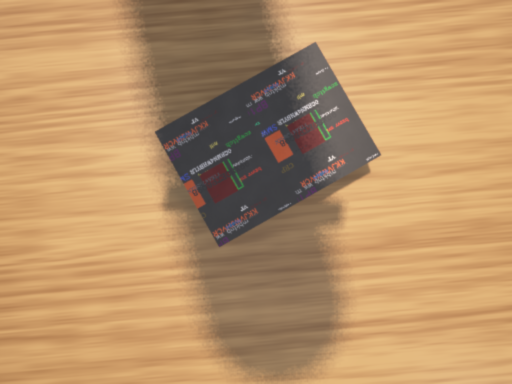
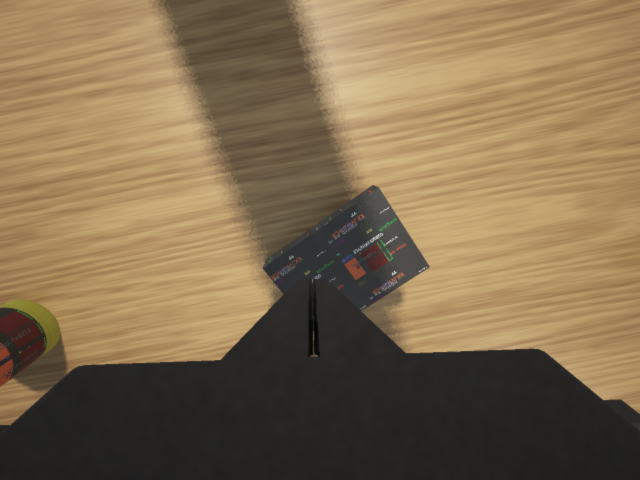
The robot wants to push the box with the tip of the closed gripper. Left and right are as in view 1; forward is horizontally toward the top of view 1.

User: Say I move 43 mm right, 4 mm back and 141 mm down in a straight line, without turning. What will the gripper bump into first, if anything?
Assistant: The box
